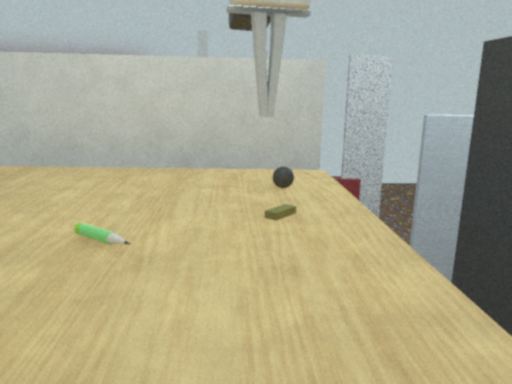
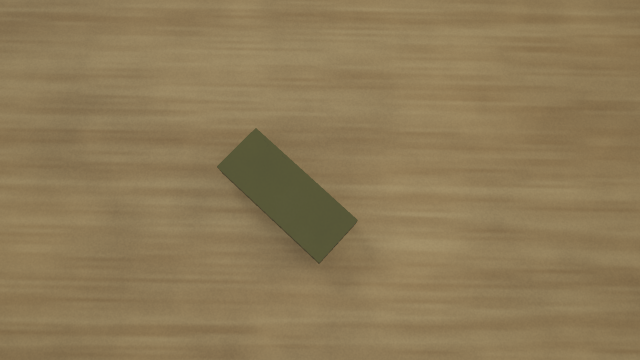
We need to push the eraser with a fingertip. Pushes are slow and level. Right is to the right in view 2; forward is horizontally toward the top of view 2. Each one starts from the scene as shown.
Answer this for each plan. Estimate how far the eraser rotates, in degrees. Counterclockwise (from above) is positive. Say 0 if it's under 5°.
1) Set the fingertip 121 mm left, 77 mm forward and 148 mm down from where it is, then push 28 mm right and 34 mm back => 0
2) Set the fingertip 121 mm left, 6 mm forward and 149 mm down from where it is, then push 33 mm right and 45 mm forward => -51
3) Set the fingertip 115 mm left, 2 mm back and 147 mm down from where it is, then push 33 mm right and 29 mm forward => 31
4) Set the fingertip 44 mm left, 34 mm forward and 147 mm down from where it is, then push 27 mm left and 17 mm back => -28
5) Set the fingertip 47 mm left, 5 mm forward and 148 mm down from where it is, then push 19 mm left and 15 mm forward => 0
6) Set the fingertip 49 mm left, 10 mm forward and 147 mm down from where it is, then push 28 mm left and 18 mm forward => 0
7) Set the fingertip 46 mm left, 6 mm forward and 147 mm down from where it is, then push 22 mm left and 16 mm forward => 0
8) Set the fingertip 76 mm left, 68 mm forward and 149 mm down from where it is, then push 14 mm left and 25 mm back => 27
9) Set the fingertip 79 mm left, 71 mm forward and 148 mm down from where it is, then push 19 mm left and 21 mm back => 28
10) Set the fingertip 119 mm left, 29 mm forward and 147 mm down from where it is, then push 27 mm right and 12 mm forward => -36
